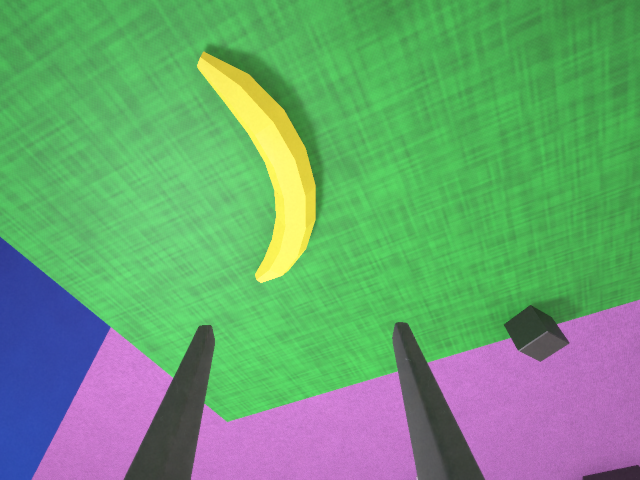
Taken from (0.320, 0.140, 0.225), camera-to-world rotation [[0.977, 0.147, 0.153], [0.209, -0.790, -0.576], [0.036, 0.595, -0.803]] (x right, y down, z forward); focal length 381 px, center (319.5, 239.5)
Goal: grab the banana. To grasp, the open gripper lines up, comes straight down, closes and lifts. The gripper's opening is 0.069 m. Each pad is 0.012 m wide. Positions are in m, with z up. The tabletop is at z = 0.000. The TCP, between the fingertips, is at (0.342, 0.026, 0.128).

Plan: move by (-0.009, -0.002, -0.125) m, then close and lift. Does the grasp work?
Yes

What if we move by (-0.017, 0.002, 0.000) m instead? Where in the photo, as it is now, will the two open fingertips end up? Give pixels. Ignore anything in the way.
(165, 324) and (351, 322)

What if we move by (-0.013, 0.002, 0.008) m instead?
(173, 344) and (365, 341)

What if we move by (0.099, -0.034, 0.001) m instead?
(425, 406) and (568, 402)
